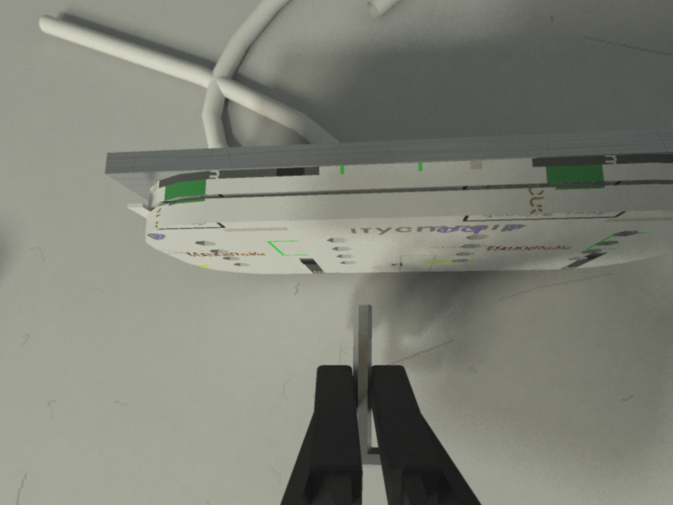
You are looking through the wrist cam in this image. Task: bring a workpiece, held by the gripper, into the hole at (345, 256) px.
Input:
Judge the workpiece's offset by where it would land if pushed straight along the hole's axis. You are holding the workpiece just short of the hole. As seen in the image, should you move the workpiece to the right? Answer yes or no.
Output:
No
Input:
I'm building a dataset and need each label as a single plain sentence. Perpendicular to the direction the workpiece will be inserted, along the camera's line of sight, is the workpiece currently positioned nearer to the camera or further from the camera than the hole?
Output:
It is positioned further from the camera.
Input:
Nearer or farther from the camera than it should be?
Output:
farther
